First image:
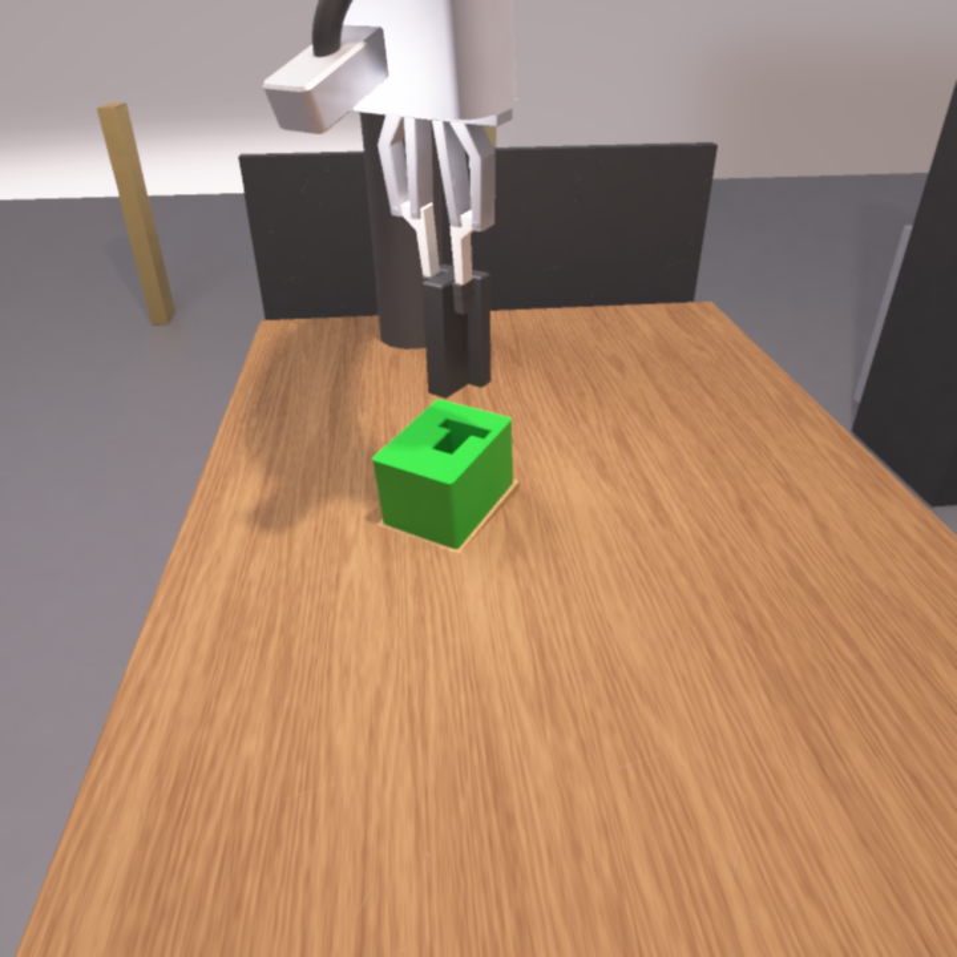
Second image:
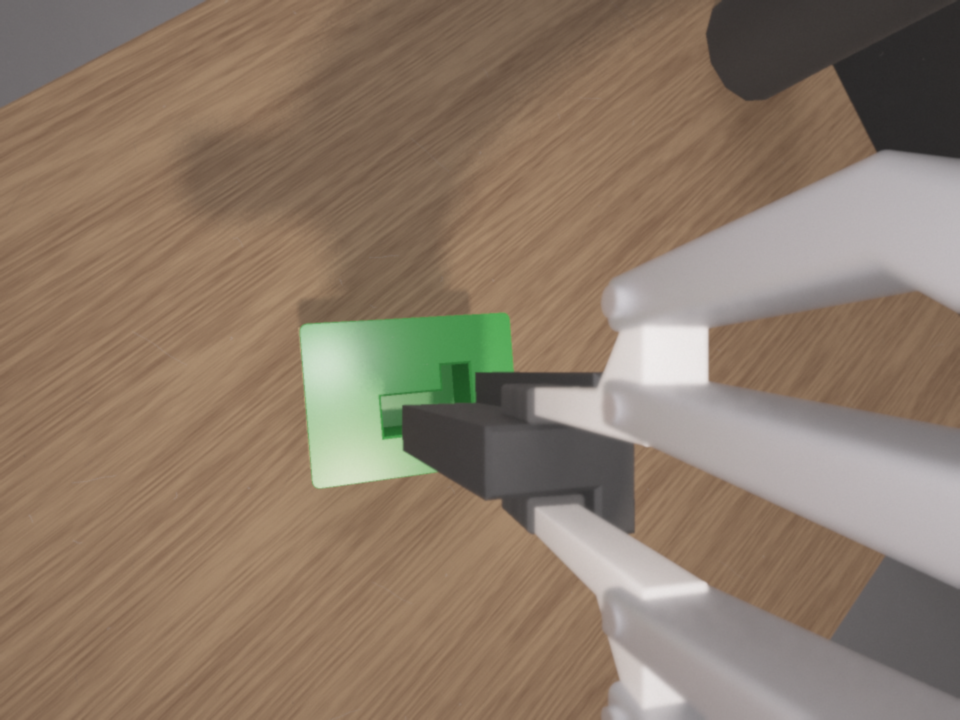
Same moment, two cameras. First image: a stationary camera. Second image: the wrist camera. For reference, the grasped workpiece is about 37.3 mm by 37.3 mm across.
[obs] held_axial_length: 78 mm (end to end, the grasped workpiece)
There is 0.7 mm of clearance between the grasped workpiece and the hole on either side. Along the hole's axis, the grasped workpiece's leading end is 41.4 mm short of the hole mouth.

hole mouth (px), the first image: (455, 436)
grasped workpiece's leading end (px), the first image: (453, 386)
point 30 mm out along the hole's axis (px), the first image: (452, 401)
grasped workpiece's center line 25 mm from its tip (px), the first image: (452, 353)
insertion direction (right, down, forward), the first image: [0.05, 0.79, 0.61]
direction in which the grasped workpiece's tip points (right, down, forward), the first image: [0.01, 0.84, 0.54]
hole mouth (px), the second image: (428, 412)
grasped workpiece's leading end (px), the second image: (453, 425)
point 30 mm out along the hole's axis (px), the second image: (443, 419)
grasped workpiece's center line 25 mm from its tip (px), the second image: (479, 432)
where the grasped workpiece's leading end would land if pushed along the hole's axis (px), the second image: (431, 414)
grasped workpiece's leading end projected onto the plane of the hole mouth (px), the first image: (457, 436)
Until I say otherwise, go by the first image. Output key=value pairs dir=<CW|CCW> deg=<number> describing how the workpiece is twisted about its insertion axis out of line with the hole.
dir=CW deg=4.5
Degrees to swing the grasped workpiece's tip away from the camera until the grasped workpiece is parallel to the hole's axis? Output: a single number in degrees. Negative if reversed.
+4.4
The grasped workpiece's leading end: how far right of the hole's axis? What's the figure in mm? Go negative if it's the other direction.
+1.4
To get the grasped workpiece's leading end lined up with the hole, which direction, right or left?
left
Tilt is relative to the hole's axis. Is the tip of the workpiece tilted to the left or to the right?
The tip is tilted to the left.
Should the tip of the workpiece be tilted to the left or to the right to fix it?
The tip should be tilted to the right.
